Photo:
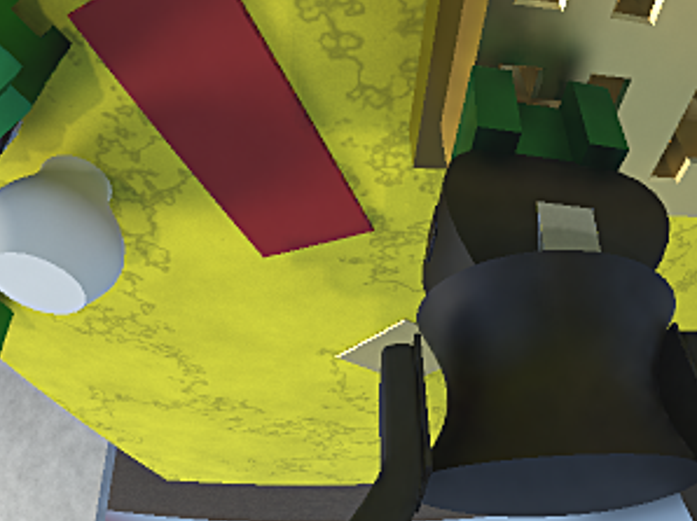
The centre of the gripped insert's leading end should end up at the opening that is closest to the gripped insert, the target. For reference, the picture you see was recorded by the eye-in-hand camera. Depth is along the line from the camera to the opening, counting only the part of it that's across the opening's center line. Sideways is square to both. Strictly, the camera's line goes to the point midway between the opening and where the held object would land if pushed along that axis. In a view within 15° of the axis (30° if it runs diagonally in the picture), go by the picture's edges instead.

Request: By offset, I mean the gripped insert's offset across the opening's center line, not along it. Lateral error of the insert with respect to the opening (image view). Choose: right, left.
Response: Left
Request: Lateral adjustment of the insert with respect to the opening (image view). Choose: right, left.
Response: Right
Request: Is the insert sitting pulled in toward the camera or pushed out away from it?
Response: Pulled in toward the camera, 6.0 mm.
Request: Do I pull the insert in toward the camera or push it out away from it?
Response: Push it out away from the camera, 6.0 mm.
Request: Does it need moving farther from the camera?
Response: Yes.
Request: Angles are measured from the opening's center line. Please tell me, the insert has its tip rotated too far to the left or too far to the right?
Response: Too far to the right.
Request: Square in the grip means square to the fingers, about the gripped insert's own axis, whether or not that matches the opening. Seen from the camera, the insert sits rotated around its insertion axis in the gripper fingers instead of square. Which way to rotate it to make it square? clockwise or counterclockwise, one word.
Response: counterclockwise
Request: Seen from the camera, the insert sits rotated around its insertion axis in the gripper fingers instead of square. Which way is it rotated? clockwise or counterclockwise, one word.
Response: clockwise
